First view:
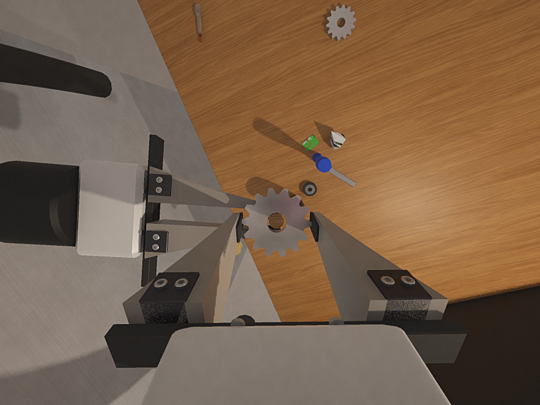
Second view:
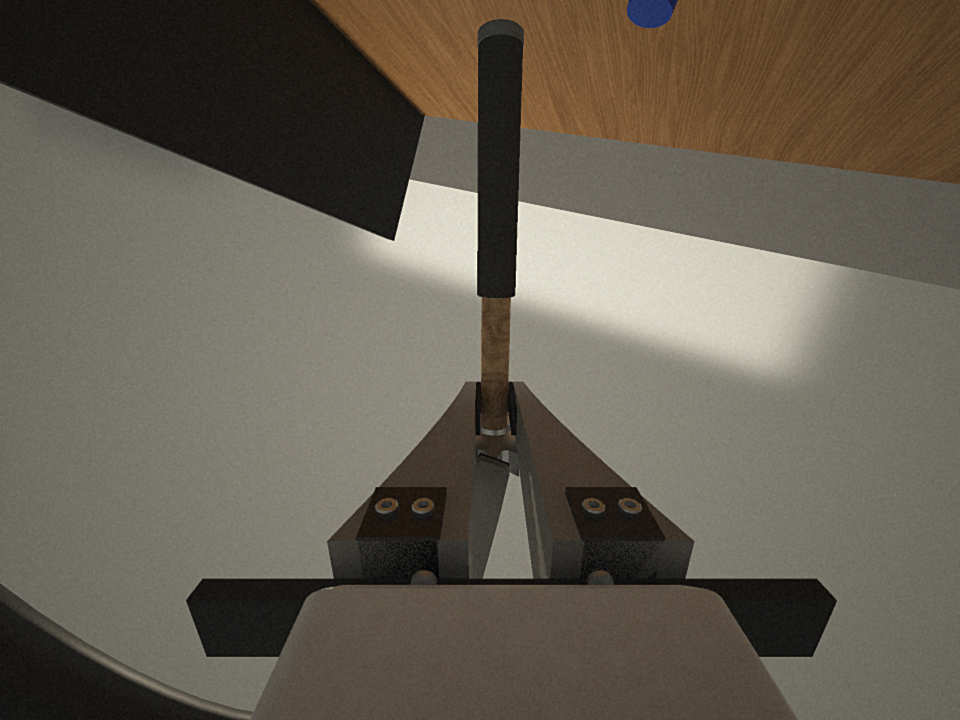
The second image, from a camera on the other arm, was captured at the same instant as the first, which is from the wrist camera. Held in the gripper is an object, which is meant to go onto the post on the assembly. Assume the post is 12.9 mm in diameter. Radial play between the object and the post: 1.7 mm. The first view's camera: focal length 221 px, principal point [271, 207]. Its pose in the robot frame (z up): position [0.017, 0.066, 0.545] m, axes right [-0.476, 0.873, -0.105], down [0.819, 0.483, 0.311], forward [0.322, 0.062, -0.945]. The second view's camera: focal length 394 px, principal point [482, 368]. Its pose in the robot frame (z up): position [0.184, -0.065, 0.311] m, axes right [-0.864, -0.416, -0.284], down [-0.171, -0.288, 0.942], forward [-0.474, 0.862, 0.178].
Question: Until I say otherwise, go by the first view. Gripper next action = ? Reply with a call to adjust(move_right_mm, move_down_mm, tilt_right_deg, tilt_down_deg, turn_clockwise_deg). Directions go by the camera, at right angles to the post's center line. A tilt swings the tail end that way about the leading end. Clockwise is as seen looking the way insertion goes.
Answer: adjust(0.0, 0.0, 0, 0, 0)
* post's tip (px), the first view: [276, 221]
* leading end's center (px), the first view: [276, 221]
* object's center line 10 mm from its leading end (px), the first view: [276, 222]
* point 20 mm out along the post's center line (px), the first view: [277, 223]
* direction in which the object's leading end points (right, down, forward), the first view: [-0.01, -0.04, 1.00]
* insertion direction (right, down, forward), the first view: [-0.01, -0.04, 1.00]
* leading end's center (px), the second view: [493, 428]
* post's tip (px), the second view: [493, 424]
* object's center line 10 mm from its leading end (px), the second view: [493, 446]
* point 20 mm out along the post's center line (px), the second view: [493, 462]
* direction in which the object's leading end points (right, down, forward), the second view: [0.01, -0.96, -0.28]
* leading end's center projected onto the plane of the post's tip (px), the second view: [493, 424]
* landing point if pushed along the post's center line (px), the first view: [276, 221]
